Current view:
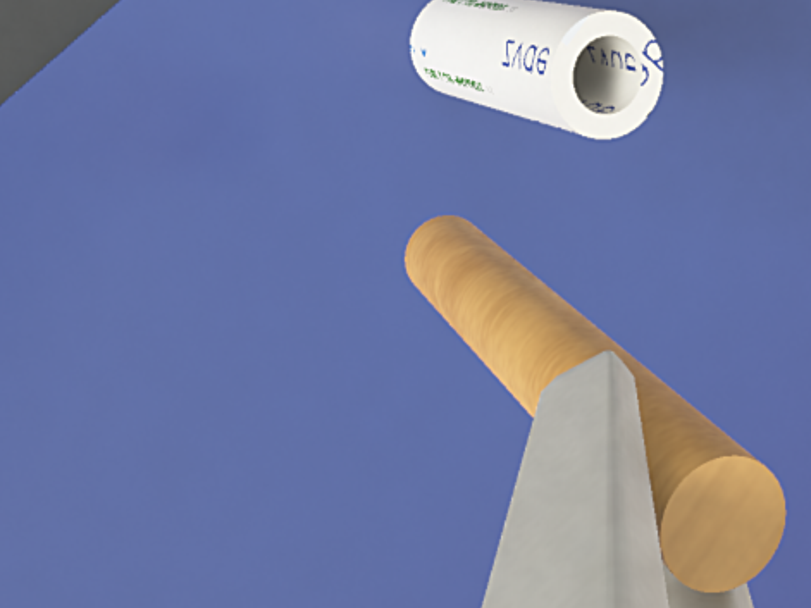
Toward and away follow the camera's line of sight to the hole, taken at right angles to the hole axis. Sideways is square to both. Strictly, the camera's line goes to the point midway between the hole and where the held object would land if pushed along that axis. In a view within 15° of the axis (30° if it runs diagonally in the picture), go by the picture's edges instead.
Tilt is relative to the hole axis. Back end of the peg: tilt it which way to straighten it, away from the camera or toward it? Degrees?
Away from the camera, 6.8°

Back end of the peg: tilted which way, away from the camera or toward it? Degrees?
Toward the camera, 6.8°

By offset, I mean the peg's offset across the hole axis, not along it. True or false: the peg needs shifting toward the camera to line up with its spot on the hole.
False

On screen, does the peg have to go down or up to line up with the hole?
Up

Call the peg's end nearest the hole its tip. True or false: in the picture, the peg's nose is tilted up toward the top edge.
True

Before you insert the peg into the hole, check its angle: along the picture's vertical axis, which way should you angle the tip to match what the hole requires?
Down

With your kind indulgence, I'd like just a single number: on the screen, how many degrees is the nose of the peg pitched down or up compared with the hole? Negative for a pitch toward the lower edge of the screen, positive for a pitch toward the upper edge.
+4.0°
